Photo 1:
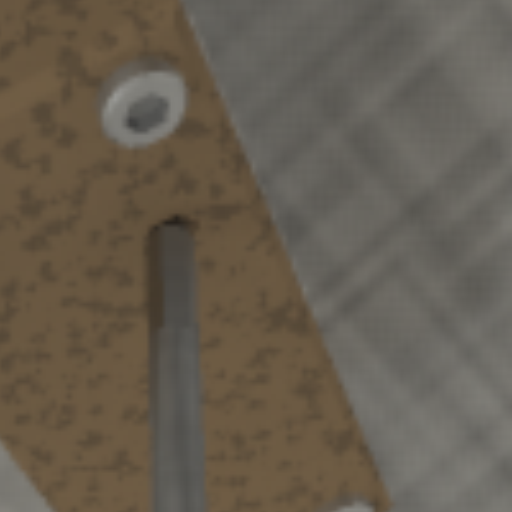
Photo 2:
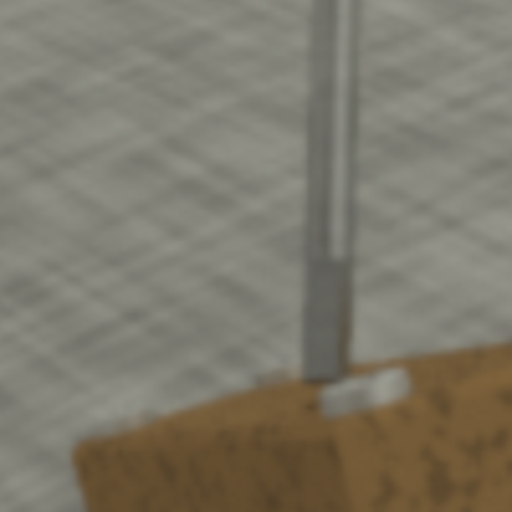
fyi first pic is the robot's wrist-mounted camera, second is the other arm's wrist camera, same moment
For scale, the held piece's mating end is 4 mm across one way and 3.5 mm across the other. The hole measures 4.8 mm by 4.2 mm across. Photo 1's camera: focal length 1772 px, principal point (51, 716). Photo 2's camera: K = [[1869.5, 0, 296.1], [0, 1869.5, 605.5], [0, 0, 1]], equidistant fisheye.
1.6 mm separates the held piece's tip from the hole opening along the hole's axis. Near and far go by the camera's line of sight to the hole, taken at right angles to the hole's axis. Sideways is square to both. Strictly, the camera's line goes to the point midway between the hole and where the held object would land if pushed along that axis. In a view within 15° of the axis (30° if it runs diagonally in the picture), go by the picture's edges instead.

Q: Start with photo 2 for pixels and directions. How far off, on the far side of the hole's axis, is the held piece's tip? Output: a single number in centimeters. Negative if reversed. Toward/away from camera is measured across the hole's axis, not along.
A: -0.18
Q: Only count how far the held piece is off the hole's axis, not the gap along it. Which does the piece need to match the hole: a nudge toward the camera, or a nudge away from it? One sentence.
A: It needs a nudge away from the camera.
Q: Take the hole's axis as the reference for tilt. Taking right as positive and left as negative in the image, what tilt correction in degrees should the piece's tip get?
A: 17°
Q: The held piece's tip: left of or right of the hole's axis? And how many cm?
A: right, 0.08 cm
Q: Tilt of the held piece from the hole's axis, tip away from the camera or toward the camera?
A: toward
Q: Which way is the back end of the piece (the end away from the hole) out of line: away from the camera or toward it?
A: Away from the camera
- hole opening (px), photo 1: (172, 238)
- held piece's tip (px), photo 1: (169, 238)
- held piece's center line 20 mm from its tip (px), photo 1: (177, 451)
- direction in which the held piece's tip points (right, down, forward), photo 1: [0.00, -0.91, 0.41]
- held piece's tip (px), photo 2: (325, 383)
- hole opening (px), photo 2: (321, 403)
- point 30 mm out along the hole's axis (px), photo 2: (221, 52)
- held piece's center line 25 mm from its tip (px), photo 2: (333, 79)
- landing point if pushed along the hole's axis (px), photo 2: (331, 402)
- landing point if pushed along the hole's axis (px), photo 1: (163, 224)
